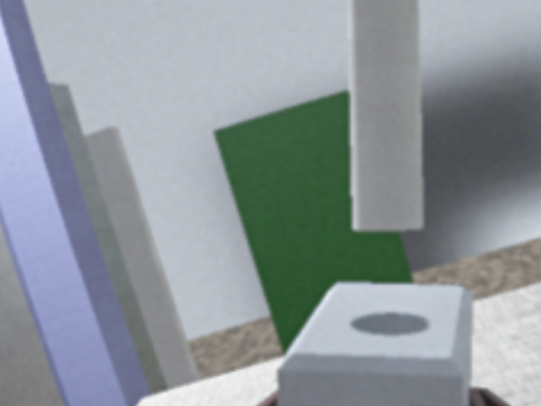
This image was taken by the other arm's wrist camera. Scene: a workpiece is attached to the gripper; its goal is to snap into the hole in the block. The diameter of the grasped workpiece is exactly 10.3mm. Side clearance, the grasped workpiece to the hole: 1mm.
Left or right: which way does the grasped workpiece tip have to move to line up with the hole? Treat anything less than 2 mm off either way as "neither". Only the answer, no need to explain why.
neither

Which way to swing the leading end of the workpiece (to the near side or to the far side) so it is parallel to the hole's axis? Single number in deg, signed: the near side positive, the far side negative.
-7

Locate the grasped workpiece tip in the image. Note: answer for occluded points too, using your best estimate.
[388, 228]

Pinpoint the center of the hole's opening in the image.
[391, 323]

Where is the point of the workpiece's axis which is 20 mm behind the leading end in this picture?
[385, 92]

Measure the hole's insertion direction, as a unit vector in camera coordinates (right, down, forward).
[0.01, 0.94, 0.33]

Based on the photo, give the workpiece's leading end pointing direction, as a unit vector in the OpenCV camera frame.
[0.02, 0.98, 0.21]

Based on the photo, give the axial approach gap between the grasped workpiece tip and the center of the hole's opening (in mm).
14.1

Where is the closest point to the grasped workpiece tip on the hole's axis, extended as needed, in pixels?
[390, 230]
